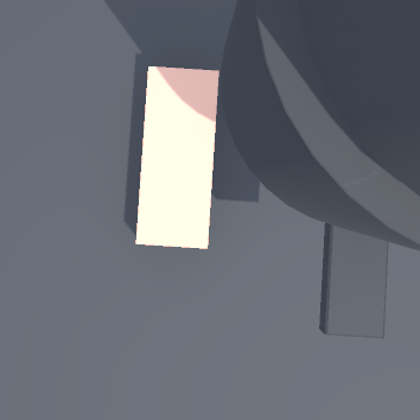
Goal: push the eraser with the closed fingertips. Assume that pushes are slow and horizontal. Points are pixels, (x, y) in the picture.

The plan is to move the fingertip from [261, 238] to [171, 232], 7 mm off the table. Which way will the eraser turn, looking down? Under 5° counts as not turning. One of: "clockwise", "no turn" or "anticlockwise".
clockwise
